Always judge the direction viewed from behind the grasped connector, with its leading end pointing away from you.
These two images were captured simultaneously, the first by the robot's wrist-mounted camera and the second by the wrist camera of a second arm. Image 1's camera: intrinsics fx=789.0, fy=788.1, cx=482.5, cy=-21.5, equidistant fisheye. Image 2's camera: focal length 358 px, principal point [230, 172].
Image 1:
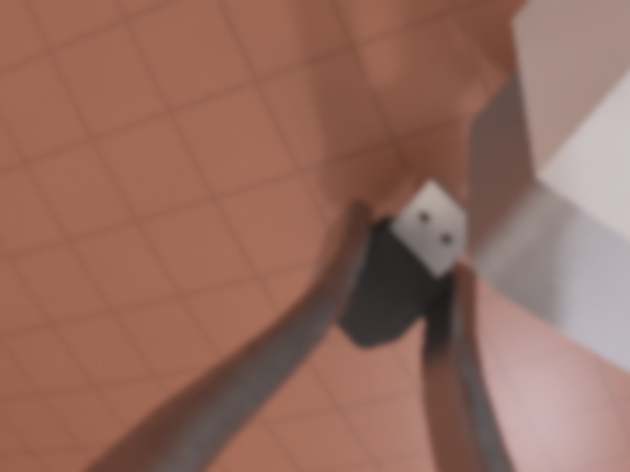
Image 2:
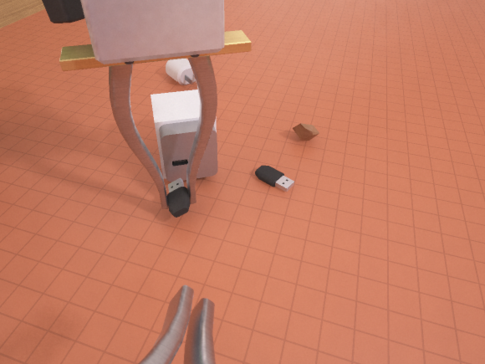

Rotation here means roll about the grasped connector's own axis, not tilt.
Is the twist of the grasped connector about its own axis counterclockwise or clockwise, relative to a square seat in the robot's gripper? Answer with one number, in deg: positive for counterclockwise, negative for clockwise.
26
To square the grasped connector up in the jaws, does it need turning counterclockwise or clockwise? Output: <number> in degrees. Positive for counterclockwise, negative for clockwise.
-26
